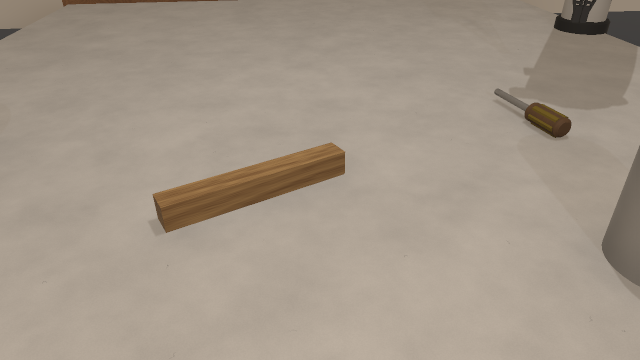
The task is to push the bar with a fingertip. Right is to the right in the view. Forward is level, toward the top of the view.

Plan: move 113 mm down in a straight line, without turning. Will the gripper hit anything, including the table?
Yes.
